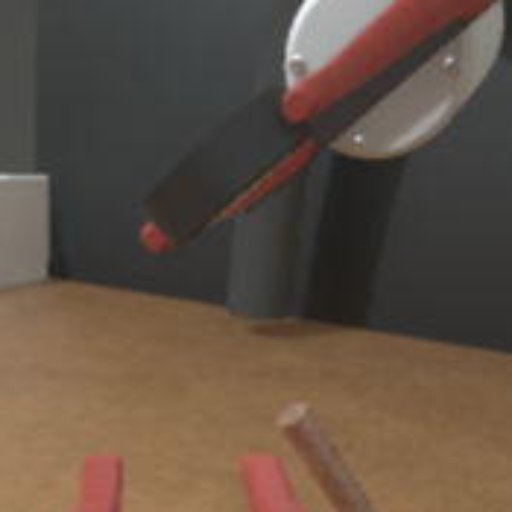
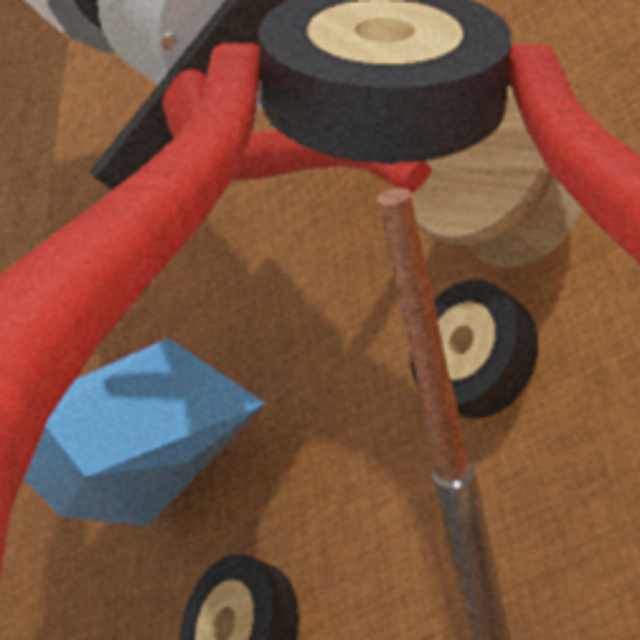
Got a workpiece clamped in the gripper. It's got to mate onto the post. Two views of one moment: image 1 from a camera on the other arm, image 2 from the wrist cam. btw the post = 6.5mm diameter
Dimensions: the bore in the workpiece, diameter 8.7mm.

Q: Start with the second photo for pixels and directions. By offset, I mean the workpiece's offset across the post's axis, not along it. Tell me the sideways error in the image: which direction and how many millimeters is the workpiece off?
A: Right, 1.5 mm

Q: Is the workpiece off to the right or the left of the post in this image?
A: The right

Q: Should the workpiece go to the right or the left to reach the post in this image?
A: The left

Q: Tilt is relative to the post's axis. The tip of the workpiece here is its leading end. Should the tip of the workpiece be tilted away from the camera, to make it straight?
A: No

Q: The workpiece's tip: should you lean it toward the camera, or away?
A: toward

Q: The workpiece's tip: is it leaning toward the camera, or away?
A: away

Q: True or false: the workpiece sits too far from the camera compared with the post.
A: False

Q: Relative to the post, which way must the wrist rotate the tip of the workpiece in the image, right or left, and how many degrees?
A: Right, 12.0 degrees
